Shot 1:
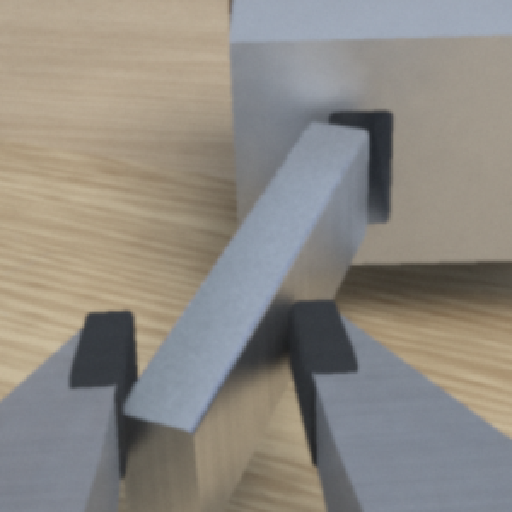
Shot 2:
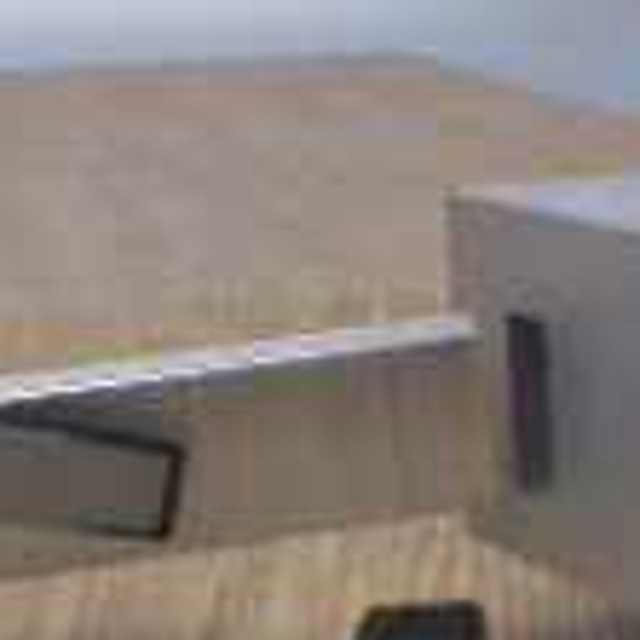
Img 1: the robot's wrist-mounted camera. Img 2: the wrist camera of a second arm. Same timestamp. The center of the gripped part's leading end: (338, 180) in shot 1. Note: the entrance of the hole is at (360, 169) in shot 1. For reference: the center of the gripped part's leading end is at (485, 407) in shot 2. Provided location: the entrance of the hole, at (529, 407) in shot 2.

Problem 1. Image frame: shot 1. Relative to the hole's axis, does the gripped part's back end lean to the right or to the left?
Left

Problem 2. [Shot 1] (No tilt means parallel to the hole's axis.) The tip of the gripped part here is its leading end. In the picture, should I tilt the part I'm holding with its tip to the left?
Yes

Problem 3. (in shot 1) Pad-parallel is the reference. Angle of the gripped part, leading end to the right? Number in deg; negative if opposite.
24.8

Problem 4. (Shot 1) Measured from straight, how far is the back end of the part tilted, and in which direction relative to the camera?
2.5°, away from the camera

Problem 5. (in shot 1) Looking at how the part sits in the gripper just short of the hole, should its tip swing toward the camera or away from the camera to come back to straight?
Its tip should swing 2.5° away from the camera.

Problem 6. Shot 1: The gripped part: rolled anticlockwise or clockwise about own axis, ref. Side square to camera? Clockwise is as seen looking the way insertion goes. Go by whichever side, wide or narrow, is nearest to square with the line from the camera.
Anticlockwise

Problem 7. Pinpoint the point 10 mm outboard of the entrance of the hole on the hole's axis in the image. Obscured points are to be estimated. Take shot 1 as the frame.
(364, 196)

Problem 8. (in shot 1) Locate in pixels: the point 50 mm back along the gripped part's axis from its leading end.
(231, 362)

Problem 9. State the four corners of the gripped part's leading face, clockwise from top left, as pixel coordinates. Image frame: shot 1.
(308, 121), (369, 130), (366, 237), (309, 226)

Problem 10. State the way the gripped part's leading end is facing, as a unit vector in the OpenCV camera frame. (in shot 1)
[0.35, -0.56, 0.75]

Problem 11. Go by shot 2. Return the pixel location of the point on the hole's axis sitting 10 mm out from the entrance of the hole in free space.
(453, 418)

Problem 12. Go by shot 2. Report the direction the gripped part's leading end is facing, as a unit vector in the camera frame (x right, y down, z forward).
[0.97, -0.15, 0.18]

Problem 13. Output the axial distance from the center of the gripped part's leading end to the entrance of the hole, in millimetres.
4 mm

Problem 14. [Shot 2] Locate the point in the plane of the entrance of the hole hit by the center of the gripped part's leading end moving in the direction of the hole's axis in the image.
(515, 403)

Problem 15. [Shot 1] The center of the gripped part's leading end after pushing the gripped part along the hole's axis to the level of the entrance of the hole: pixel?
(337, 170)

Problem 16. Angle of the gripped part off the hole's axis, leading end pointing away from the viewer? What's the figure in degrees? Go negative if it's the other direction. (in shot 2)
-21.2

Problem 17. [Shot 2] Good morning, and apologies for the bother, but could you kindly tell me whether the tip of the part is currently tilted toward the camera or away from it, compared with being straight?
Toward
